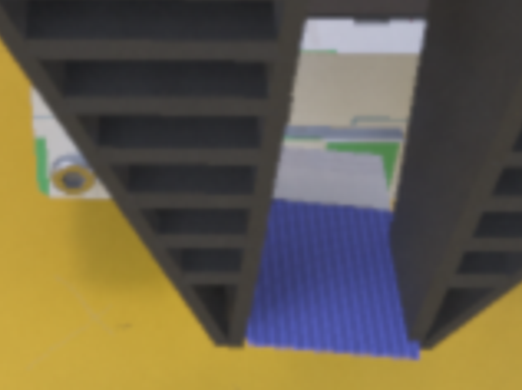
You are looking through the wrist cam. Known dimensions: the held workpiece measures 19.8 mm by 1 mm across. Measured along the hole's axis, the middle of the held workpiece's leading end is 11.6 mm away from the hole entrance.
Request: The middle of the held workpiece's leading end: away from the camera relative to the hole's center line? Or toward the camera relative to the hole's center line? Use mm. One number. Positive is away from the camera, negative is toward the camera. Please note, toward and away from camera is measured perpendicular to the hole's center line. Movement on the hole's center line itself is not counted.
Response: -8.2

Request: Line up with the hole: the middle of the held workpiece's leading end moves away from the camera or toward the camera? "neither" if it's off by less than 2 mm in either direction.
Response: Away

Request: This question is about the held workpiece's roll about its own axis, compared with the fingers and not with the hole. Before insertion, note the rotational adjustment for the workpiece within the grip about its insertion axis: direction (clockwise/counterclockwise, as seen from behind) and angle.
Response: Counterclockwise, 7°

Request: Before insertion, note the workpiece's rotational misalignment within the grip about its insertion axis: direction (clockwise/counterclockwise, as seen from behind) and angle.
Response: Clockwise, 7°

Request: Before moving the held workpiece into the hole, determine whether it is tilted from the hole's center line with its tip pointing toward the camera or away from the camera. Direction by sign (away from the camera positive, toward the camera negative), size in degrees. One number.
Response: 0

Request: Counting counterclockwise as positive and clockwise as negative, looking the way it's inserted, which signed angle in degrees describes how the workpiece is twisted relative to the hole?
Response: -7°

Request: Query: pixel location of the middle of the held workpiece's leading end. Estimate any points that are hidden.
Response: [306, 151]

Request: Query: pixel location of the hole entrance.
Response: [331, 133]

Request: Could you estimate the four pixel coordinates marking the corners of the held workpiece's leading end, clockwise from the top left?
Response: [233, 141], [381, 155], [379, 161], [231, 146]

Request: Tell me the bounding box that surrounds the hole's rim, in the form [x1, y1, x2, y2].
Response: [256, 127, 407, 140]

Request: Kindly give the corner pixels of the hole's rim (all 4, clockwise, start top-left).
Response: [258, 127], [407, 128], [404, 140], [256, 139]

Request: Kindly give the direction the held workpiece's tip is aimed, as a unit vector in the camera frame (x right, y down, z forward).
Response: [0.01, -0.74, 0.67]

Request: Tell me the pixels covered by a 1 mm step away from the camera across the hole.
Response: 5.2

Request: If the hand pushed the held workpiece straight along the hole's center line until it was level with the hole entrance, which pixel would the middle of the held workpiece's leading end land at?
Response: [298, 94]
